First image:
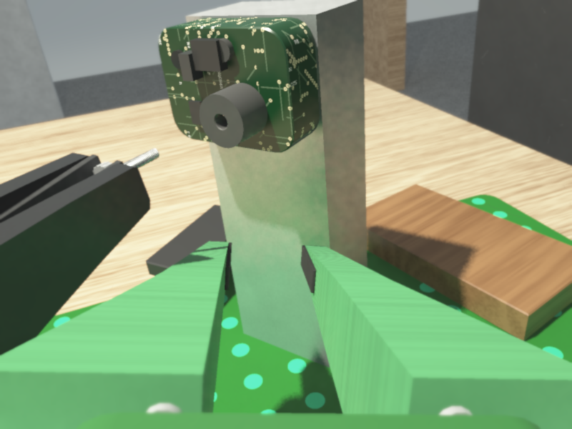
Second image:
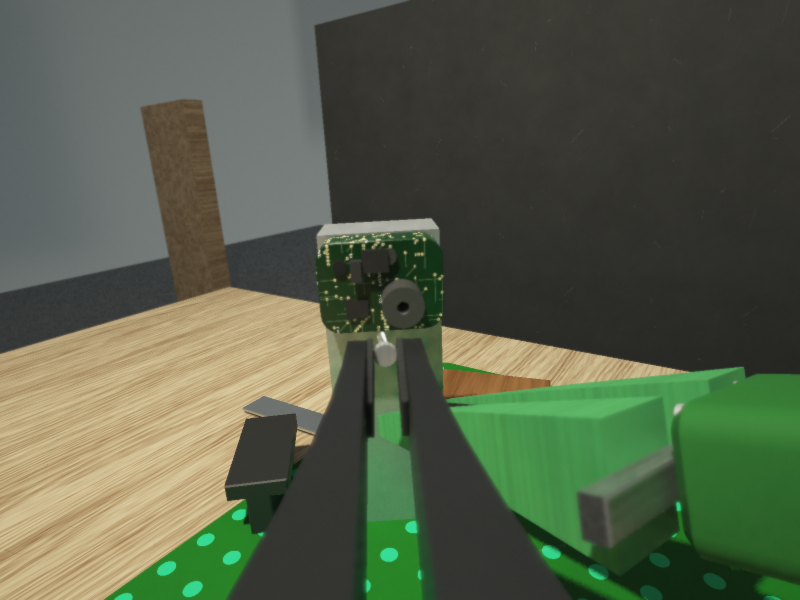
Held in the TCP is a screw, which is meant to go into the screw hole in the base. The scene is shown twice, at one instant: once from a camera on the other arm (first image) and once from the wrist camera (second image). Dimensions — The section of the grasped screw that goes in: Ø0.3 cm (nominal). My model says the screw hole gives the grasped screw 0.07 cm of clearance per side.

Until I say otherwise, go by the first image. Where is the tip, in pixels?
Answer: x=155, y=153
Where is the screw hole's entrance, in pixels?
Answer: x=220, y=122
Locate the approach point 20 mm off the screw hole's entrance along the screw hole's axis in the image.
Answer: x=171, y=147
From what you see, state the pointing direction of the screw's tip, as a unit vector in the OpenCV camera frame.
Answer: [0.48, -0.44, 0.76]
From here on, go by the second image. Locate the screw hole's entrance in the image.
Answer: x=403, y=308
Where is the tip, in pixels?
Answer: x=381, y=336
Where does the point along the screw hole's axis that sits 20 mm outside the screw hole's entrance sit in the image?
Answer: x=406, y=326
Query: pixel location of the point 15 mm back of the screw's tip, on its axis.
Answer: x=384, y=351
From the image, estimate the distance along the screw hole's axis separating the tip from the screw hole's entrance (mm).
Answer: 18.6 mm
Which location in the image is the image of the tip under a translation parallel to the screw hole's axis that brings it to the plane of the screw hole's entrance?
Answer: x=381, y=318
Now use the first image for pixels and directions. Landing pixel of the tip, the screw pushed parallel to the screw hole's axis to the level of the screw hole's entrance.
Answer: x=200, y=130
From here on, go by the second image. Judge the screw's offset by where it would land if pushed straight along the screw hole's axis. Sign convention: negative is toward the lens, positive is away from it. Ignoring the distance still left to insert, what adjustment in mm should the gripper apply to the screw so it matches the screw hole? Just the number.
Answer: -3.2
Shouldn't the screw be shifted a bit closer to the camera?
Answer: Yes
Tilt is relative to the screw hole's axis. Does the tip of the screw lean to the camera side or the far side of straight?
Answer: It leans to the far side, by 2°.
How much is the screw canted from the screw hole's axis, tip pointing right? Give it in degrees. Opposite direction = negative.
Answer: -4
